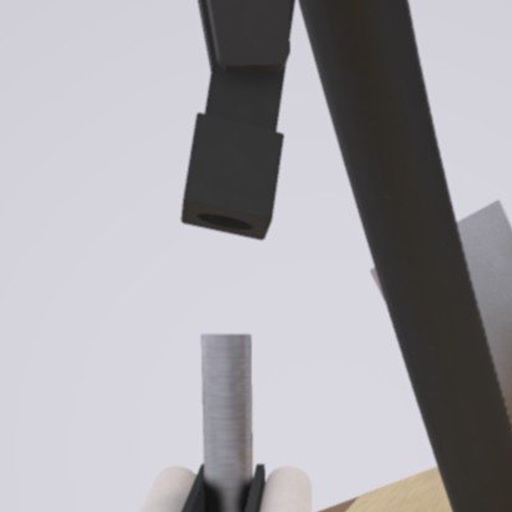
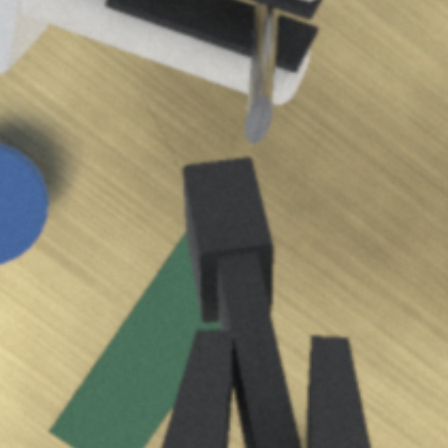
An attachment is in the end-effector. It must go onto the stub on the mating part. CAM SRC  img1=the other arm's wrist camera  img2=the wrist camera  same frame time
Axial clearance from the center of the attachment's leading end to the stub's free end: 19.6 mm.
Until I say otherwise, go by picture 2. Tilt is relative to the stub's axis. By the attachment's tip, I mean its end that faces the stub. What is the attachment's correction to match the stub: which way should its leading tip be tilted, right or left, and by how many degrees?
Right, 13.5 degrees

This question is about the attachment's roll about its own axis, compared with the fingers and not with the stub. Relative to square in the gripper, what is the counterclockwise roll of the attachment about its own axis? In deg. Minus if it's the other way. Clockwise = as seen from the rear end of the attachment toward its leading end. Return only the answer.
+0.6

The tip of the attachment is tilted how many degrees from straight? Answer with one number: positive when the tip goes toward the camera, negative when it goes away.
+9.3°

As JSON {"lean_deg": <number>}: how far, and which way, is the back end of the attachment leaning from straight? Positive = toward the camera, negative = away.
{"lean_deg": -9.3}

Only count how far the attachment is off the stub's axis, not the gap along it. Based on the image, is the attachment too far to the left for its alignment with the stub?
Yes

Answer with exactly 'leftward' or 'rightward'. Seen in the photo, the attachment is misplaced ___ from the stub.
leftward

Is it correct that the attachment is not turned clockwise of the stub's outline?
Yes

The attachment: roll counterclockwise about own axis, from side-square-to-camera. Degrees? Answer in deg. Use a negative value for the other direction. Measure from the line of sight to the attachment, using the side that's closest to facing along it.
-7.2
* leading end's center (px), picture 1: (225, 221)
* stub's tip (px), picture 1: (226, 334)
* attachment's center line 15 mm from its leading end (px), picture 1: (237, 143)
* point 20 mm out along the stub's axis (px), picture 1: (224, 224)
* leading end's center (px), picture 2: (218, 195)
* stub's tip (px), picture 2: (258, 120)
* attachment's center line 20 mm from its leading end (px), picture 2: (241, 307)
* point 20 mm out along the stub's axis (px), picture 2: (252, 199)
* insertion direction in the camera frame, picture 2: [0.07, -0.56, 0.82]
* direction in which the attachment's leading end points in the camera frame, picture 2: [-0.16, -0.69, 0.71]
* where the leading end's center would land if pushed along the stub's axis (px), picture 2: (226, 118)
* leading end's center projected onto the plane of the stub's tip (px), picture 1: (227, 333)
